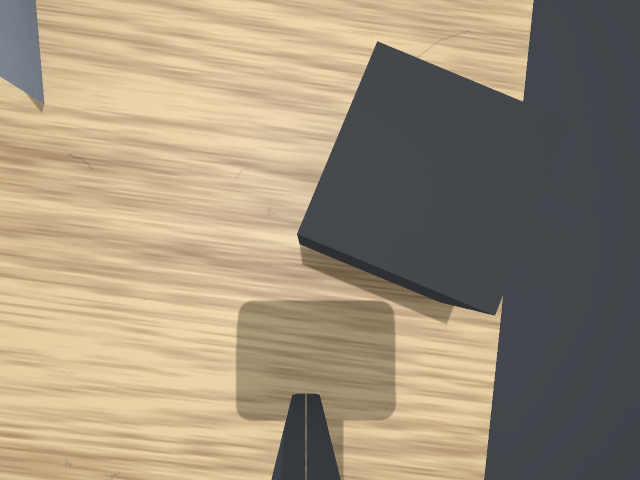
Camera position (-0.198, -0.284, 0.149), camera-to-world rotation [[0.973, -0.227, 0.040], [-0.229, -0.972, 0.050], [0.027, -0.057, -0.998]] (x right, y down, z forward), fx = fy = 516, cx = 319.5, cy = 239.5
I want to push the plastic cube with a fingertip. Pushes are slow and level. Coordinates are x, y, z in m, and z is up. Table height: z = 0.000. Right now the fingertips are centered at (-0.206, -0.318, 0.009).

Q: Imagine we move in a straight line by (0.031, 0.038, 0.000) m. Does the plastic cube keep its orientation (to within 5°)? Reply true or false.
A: true

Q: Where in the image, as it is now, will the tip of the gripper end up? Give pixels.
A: (385, 236)
